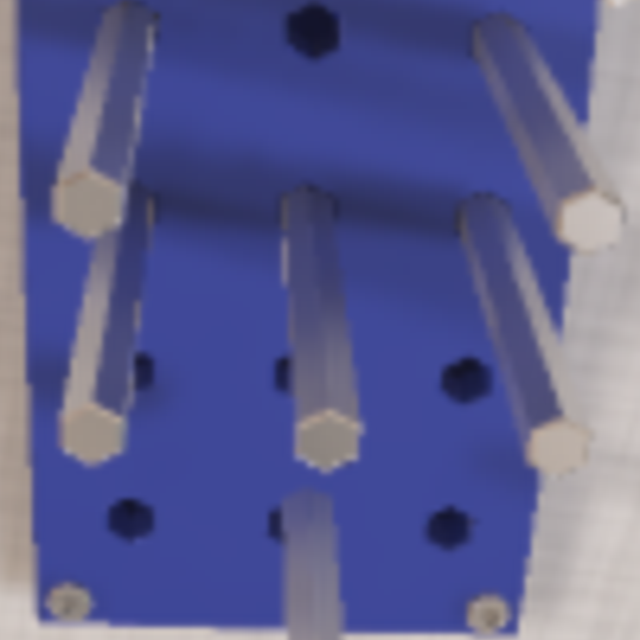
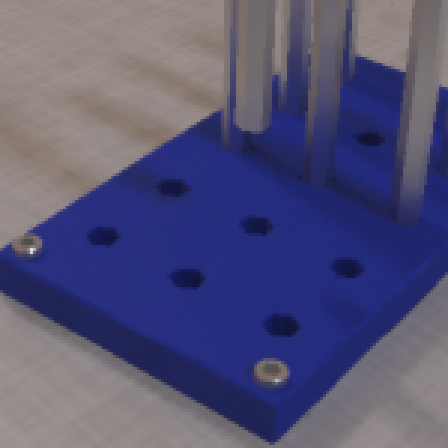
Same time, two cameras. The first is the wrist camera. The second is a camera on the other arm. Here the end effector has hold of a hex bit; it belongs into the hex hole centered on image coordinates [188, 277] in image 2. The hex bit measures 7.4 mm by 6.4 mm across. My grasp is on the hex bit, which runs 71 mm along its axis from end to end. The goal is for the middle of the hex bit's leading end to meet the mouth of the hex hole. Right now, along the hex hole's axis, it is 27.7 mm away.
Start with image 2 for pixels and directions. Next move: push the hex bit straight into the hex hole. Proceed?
No. Turn the hex bit 5 deg clockwise, as seen from its tail end. Move the hex bit 12 mm to the left and 16 mm nearer to the camera. Then guide it straight in.
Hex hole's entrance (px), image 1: [290, 525]
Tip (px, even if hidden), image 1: [307, 508]
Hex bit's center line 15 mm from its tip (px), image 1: [311, 575]
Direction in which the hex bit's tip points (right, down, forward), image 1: [0.04, -0.53, 0.85]
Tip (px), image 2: [252, 126]
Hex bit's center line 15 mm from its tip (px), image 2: [254, 62]
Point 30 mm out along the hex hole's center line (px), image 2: [190, 155]
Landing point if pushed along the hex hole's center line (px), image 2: [247, 234]
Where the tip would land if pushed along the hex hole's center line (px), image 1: [301, 405]
